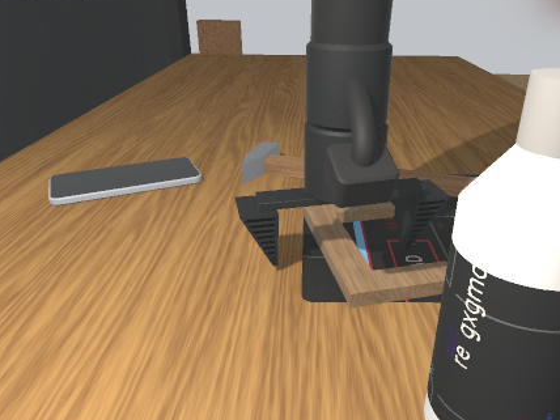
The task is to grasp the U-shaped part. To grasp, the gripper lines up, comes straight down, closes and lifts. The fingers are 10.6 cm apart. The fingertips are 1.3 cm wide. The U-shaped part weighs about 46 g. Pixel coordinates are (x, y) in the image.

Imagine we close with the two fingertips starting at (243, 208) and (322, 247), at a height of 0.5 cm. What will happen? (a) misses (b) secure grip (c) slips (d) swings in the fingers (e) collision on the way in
e
